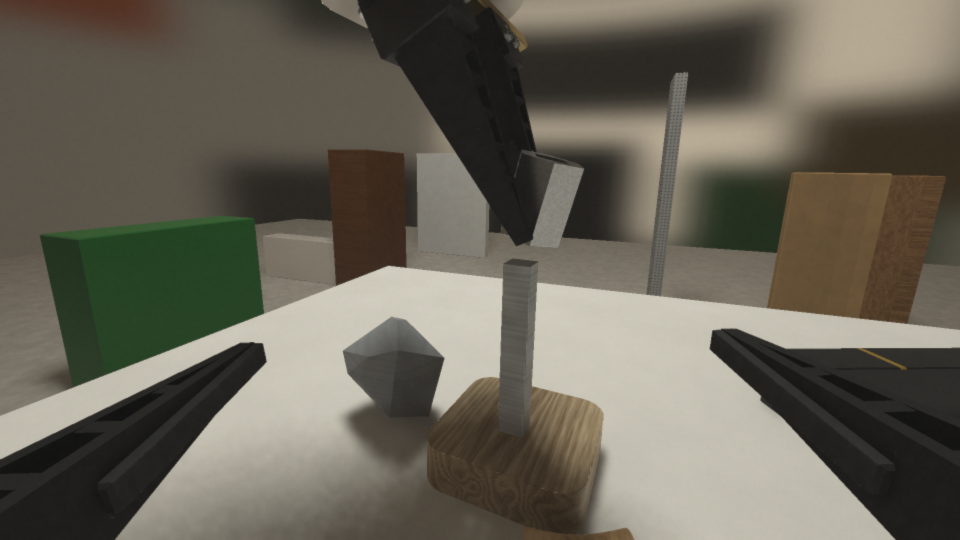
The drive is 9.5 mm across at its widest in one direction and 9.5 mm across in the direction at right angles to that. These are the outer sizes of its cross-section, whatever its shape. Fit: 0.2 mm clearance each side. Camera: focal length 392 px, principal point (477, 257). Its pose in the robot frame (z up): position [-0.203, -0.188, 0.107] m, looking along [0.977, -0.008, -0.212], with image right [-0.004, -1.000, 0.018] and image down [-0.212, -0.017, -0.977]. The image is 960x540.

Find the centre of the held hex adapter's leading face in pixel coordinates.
(528, 235)

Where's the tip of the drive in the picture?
(521, 262)

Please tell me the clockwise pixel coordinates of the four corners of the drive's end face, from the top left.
(502, 263), (512, 258), (538, 261), (530, 267)

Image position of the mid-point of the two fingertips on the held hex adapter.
(537, 236)

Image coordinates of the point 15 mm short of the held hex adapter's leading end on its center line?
(541, 191)

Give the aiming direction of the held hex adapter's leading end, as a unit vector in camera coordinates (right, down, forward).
[-0.23, 0.90, 0.36]

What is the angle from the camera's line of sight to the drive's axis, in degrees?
77

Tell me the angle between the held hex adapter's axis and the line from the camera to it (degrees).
74

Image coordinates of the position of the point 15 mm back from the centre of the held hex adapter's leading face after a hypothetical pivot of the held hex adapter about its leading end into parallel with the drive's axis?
(530, 189)

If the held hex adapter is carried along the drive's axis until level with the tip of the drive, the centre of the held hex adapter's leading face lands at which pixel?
(527, 263)

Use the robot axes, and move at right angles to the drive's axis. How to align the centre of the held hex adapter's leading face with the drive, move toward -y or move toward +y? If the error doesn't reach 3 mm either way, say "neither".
neither

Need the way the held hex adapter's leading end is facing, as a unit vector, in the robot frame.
[0.16, 0.21, -0.96]

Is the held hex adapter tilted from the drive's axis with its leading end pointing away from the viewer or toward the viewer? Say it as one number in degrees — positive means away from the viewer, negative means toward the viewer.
8

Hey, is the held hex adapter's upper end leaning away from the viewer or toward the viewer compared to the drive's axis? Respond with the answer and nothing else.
Toward

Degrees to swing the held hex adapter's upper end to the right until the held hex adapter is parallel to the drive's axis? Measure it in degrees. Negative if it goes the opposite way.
-13

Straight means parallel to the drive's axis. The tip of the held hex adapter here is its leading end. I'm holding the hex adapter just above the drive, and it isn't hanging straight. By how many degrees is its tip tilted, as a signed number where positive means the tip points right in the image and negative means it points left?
-13°

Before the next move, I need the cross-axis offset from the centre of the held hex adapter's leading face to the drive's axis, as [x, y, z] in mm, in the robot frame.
[1.2, 2.0, 0.0]

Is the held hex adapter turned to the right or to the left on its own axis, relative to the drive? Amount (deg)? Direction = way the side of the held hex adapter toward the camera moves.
20° right

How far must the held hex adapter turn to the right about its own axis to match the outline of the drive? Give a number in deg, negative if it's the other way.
-20

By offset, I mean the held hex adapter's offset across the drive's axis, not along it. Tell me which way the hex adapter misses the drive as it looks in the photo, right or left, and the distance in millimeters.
Right, 2.1 millimeters
